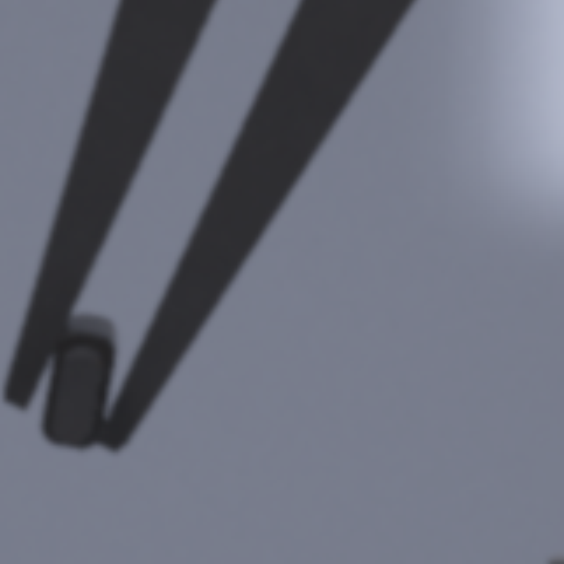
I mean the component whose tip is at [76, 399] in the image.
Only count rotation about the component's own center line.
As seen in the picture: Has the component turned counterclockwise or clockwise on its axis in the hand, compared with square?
counterclockwise

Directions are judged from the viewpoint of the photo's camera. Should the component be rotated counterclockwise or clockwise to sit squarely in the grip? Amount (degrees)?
clockwise, 14 degrees

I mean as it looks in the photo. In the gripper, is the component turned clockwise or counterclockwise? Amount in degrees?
counterclockwise, 14 degrees
